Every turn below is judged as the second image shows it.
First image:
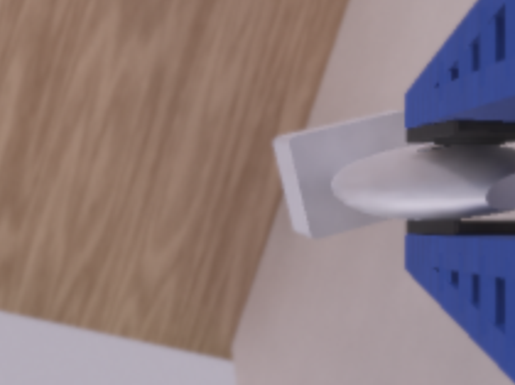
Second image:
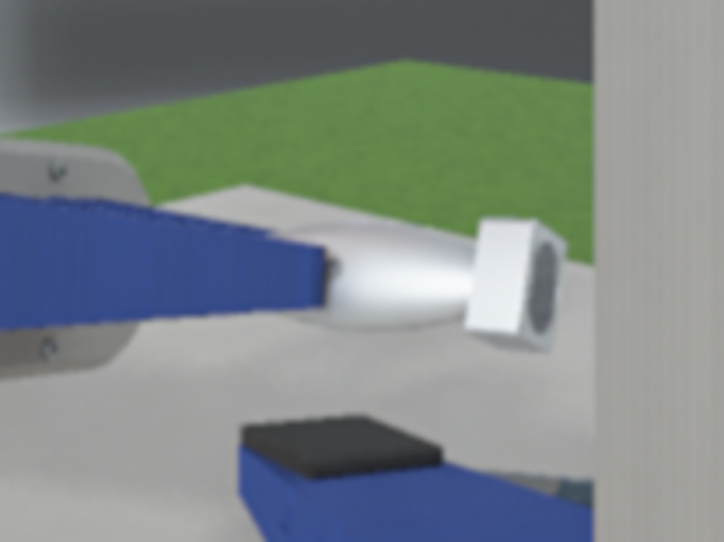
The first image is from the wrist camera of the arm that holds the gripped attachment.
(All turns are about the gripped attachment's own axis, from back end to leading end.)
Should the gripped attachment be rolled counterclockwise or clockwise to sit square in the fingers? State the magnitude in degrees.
15 degrees counterclockwise
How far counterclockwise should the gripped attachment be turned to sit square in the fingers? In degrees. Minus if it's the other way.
15
